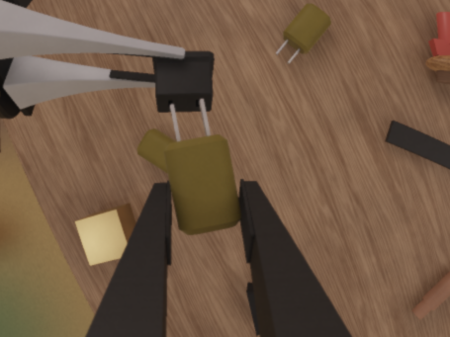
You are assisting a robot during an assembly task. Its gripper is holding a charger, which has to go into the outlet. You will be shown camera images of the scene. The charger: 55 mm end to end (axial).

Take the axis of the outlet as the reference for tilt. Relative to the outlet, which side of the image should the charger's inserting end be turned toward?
Right
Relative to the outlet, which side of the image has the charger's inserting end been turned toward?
Left
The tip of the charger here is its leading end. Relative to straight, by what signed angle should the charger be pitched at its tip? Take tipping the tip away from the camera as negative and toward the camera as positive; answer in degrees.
-20°
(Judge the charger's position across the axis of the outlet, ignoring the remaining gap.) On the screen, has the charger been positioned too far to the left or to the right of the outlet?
It has been positioned too far to the right.
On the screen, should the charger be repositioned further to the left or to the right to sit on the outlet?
It should be repositioned further to the left.
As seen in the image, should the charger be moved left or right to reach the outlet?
Left
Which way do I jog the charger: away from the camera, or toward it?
away
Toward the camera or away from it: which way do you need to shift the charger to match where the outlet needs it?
Away
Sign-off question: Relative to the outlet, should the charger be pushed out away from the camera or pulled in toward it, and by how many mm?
Out away from the camera, 12.0 mm
